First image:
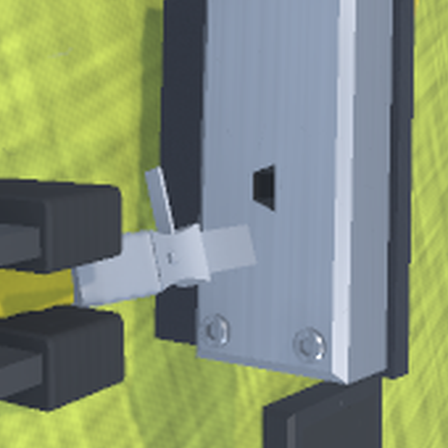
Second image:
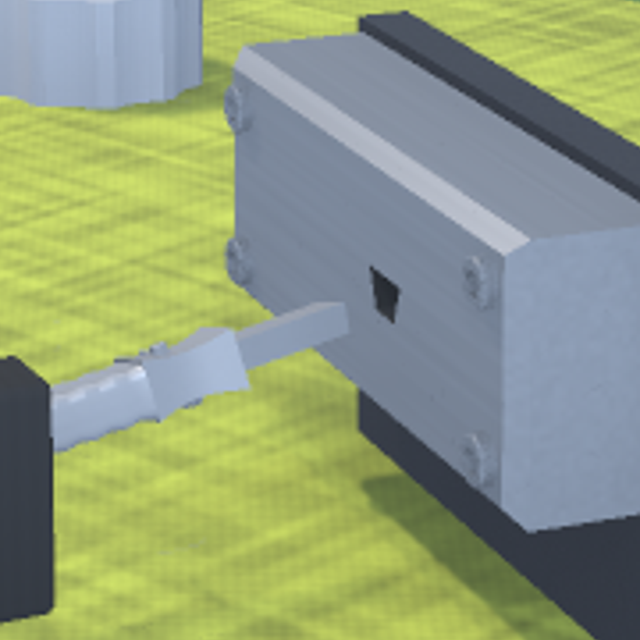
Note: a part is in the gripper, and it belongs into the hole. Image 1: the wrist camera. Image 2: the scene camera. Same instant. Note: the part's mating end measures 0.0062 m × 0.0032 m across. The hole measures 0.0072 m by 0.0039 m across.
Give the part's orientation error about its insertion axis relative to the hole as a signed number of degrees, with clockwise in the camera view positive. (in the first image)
-16.9°
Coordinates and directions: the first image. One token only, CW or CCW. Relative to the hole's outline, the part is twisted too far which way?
CCW
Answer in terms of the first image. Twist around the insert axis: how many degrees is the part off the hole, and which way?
16.9°, counterclockwise
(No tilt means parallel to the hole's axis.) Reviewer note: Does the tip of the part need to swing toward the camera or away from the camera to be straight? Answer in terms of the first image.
The tip needs to swing 11.3° away from the camera.
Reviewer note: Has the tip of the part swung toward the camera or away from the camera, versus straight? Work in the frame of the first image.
The tip has swung 11.3° toward the camera.
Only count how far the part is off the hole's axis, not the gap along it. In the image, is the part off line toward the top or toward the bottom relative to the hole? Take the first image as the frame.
Toward the bottom
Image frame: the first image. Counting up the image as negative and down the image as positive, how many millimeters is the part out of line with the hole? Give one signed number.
+9.0 mm
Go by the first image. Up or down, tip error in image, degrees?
Up 1.9°
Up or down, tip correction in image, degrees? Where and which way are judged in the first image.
Down 1.9°
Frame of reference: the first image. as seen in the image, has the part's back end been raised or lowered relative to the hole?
it's been lowered.
